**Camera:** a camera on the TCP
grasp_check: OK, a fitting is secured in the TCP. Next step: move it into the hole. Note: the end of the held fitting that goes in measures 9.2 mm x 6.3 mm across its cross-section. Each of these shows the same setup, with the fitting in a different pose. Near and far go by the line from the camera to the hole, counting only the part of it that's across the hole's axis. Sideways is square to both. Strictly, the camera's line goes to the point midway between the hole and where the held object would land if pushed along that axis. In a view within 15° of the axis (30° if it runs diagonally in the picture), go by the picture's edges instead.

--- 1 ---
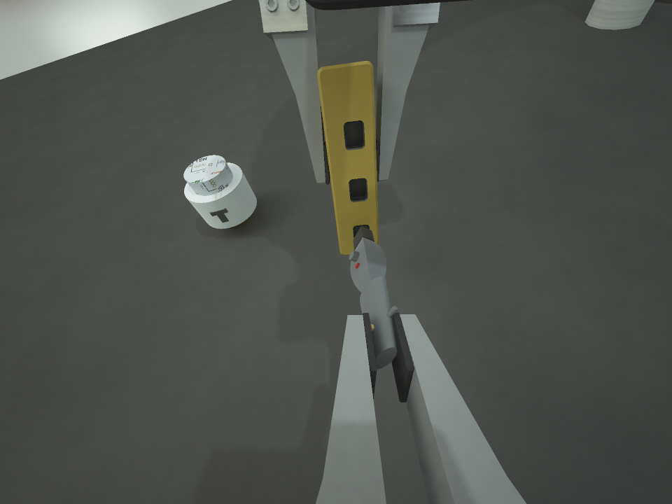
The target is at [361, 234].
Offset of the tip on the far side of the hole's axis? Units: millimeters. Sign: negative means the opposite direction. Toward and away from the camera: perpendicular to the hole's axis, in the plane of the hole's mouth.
-3.7

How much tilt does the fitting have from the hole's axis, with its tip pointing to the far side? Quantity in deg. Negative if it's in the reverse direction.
0

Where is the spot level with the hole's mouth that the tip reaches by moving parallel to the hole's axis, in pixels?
[361, 228]

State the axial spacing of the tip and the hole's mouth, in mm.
7.2 mm

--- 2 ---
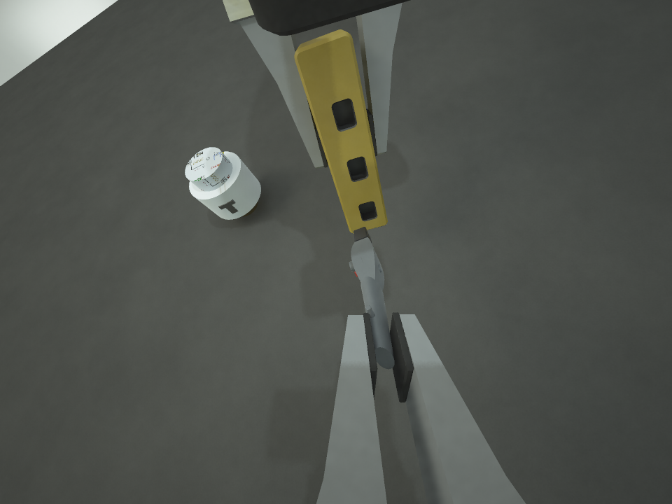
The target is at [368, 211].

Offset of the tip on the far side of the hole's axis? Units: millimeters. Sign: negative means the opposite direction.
2.9

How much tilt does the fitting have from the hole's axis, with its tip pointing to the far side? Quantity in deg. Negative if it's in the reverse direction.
9

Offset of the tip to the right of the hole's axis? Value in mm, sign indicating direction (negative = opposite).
-5.6

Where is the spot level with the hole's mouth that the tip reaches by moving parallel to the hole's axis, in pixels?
[358, 218]

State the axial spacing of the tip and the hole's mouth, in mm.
14.8 mm

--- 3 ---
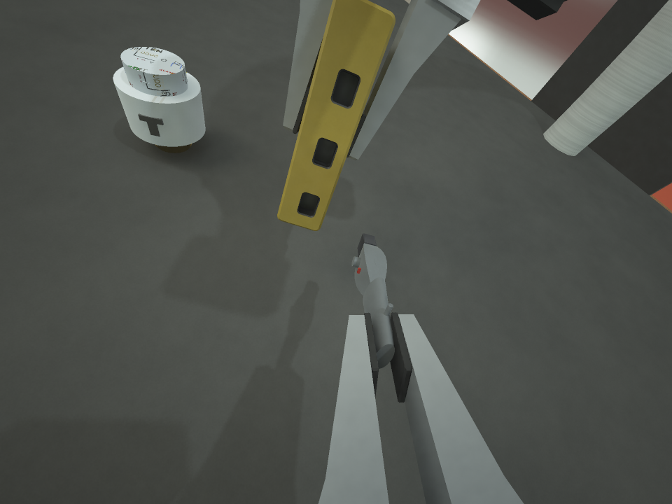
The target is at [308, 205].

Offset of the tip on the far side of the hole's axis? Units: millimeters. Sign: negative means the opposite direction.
20.6

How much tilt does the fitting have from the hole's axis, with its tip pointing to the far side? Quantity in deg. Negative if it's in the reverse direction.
4

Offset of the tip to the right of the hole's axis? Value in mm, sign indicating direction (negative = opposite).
27.1

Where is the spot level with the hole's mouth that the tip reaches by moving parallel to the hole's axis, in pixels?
[365, 241]

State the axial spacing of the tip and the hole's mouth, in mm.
0.5 mm

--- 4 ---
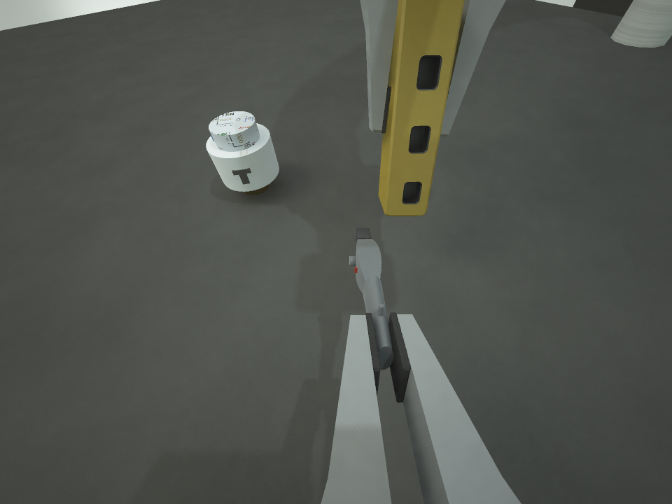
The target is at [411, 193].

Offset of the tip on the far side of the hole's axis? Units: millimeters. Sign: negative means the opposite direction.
7.9

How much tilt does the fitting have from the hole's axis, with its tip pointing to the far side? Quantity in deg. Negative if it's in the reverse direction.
-1

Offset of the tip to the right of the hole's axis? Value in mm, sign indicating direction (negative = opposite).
-29.0

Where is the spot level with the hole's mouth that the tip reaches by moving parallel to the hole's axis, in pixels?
[361, 226]

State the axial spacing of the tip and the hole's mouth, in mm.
9.5 mm

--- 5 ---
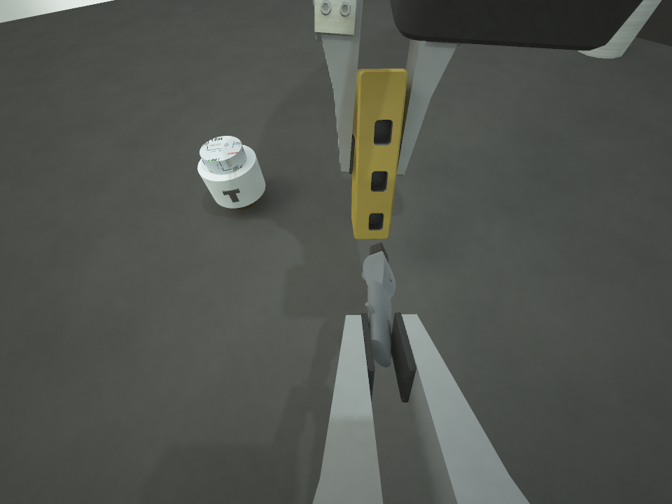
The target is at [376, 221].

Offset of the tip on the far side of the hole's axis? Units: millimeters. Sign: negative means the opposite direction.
1.6

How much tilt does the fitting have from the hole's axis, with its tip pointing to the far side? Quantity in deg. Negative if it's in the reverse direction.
13

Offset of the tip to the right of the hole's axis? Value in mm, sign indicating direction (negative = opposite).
-2.9

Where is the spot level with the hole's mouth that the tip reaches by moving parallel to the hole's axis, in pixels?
[372, 225]

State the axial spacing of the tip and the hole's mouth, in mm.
26.8 mm

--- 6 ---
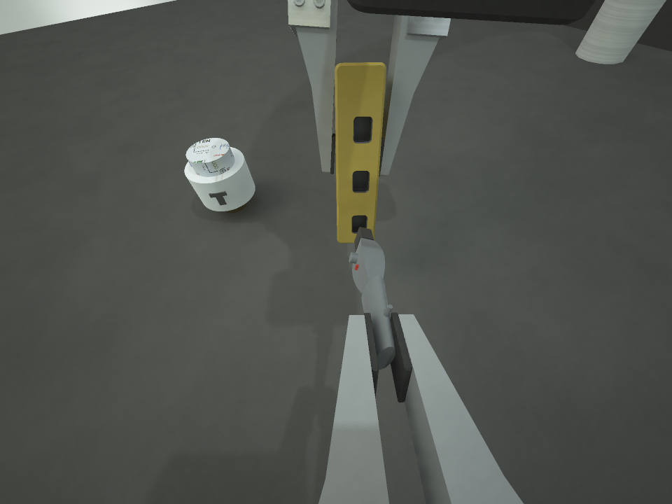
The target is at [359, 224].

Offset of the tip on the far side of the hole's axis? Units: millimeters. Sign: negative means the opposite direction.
-3.4

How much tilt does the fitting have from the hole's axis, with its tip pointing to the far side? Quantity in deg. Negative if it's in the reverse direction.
0

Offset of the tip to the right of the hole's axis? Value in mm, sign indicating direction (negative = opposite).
0.7

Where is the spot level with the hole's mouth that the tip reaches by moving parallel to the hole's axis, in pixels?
[359, 219]

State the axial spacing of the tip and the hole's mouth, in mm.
18.2 mm
